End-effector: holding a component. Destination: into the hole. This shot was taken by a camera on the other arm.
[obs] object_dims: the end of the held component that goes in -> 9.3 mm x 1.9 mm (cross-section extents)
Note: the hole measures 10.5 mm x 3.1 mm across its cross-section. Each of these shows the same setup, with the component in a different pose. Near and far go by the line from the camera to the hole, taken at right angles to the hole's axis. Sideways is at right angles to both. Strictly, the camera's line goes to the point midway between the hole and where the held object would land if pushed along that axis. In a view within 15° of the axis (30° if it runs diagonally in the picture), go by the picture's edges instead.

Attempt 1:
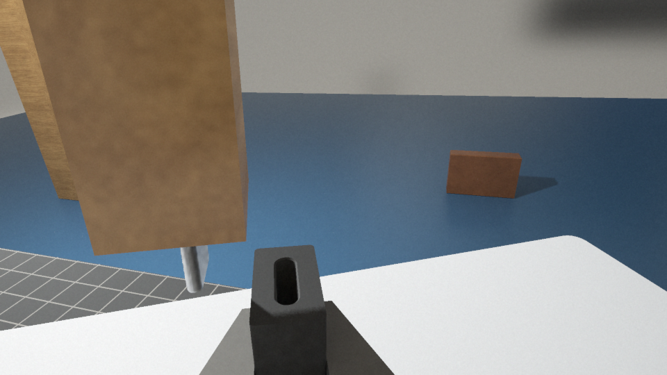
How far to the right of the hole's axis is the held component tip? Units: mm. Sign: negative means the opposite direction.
-12

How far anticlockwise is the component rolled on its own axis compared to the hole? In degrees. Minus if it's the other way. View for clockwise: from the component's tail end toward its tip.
3

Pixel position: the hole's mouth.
(286, 279)

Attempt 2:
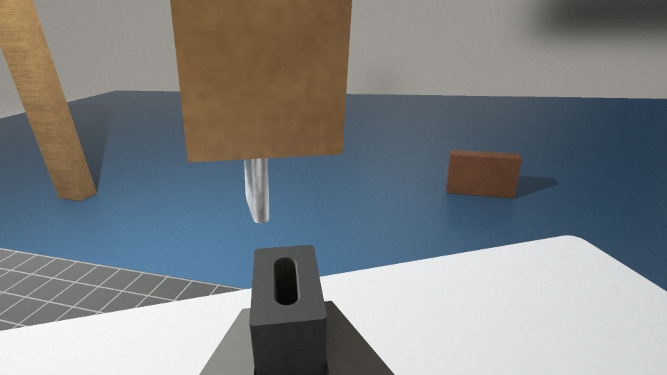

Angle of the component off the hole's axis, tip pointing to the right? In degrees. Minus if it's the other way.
-3

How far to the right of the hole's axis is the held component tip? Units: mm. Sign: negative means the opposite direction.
-3

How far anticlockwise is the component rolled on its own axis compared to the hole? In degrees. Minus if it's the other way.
11

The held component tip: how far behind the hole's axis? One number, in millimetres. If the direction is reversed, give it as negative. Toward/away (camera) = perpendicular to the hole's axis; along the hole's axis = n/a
0

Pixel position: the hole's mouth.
(286, 279)

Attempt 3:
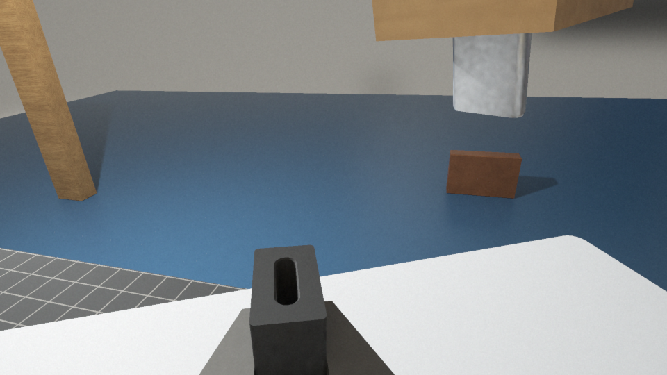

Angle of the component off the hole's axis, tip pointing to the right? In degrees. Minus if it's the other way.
9

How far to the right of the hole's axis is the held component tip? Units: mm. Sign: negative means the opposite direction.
25

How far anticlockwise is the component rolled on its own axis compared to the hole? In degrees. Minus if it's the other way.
28

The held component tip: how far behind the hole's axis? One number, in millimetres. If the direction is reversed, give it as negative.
6

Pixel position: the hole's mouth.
(286, 279)

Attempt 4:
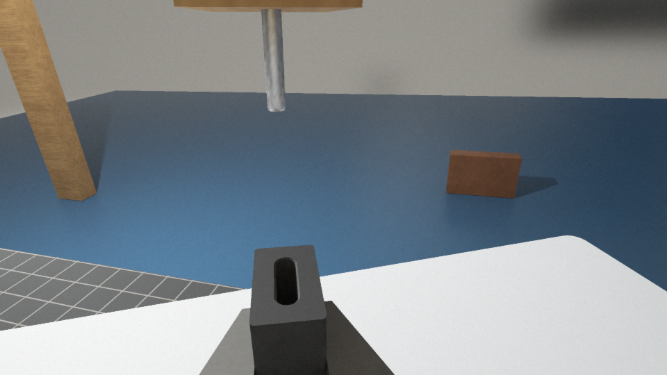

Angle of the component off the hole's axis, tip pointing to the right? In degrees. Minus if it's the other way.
0

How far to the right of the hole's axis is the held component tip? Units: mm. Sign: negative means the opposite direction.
0

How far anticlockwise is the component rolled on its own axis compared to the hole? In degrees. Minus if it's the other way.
0

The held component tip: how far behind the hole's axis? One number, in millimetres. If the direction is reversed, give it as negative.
0

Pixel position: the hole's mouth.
(286, 279)

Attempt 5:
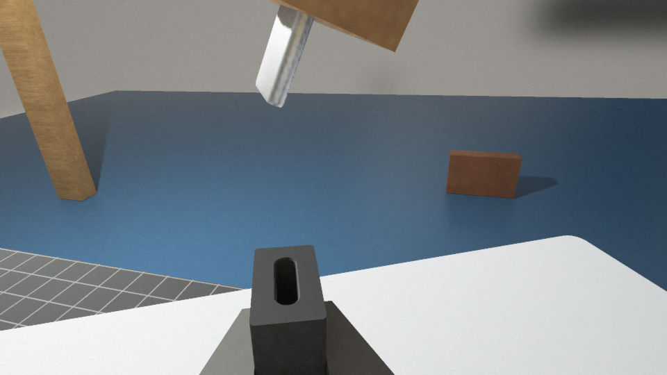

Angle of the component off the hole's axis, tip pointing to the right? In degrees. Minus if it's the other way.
-22

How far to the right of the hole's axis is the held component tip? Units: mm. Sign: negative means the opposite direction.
-1

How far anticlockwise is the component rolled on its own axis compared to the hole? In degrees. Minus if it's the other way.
12

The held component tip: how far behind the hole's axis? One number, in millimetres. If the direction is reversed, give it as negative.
2

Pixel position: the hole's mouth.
(286, 279)

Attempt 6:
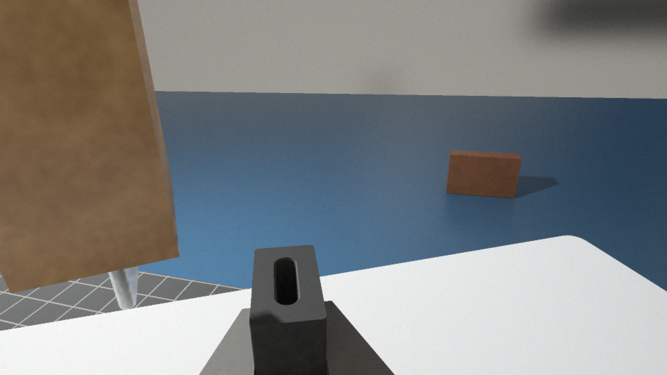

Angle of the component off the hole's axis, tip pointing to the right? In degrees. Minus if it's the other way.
1

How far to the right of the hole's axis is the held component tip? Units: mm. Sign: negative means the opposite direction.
-21

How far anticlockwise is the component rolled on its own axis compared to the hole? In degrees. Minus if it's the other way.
15

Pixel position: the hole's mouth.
(286, 279)

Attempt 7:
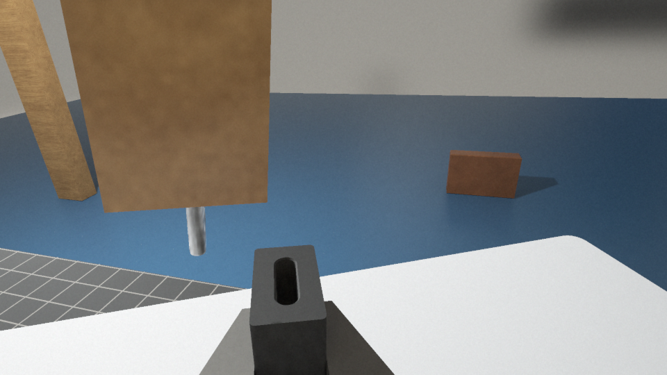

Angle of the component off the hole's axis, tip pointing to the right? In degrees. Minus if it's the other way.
-4

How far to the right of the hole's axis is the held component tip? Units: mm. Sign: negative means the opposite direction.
-11

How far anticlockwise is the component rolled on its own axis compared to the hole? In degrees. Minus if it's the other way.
9

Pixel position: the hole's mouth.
(286, 279)

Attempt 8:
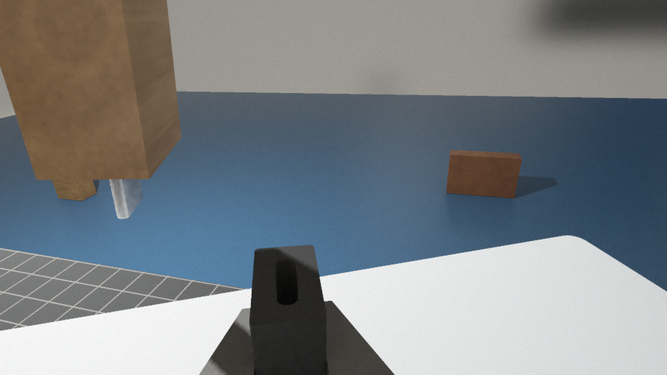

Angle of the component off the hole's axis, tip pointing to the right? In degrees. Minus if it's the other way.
-3

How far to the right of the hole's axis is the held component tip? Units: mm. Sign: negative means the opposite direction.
-21

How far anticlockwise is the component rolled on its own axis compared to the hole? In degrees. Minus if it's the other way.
0

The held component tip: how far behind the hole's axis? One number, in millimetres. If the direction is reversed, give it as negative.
25

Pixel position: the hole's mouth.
(286, 279)
